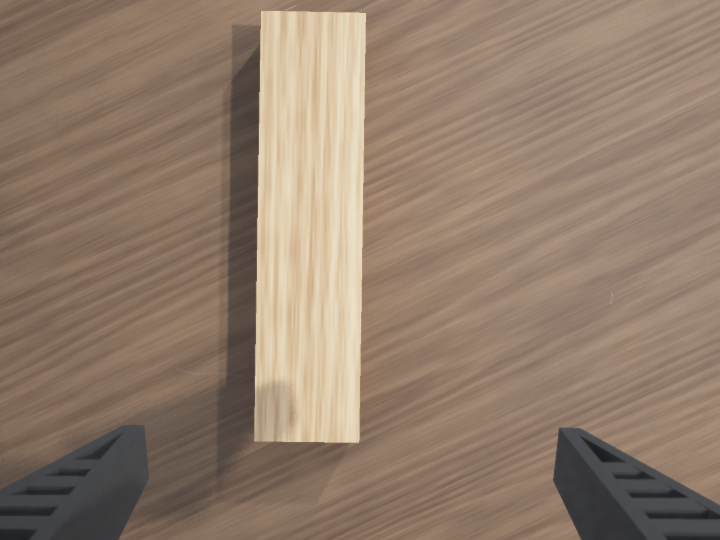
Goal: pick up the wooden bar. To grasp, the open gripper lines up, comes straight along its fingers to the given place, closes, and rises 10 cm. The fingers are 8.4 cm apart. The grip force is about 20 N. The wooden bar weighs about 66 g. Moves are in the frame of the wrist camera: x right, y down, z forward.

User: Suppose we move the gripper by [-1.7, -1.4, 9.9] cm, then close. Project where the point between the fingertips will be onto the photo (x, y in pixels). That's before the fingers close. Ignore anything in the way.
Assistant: [310, 331]

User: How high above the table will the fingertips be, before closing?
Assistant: 0.9 cm

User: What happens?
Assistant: It's held firmly, and lifts cleanly.
